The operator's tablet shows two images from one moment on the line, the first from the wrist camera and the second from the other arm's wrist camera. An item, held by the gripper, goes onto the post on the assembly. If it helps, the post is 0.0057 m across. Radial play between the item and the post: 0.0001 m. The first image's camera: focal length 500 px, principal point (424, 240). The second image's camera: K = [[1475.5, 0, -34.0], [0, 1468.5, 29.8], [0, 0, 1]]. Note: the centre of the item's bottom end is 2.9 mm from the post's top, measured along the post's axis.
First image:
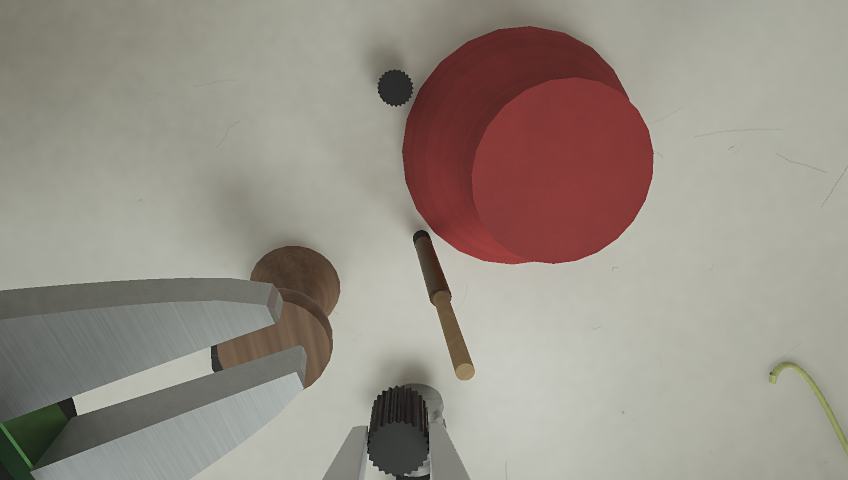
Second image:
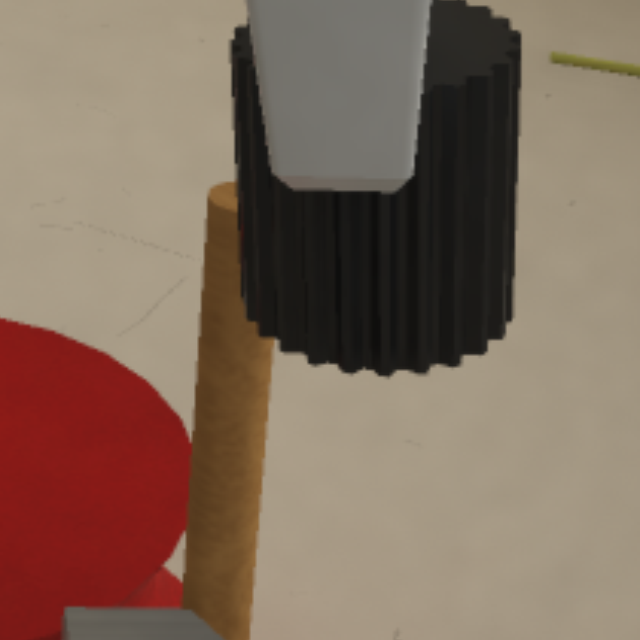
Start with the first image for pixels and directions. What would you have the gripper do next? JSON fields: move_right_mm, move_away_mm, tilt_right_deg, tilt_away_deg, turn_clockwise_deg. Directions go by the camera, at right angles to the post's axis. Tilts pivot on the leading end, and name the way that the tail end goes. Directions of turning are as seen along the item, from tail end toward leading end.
{"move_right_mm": 20.5, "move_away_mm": -6.0, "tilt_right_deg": 4, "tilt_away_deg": 6, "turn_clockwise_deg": 0}
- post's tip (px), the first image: (465, 372)
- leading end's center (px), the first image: (399, 410)
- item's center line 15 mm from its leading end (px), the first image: (398, 443)
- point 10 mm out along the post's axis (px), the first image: (472, 392)
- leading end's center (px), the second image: (374, 300)
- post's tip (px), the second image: (246, 196)
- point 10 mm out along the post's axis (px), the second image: (255, 71)
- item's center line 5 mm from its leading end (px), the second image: (373, 228)
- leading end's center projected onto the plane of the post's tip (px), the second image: (369, 342)
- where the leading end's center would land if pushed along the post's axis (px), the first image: (399, 404)
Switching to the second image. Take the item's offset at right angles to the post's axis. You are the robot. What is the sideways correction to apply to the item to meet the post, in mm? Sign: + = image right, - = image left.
-8.9 mm
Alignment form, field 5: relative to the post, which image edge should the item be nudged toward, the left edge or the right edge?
Left edge
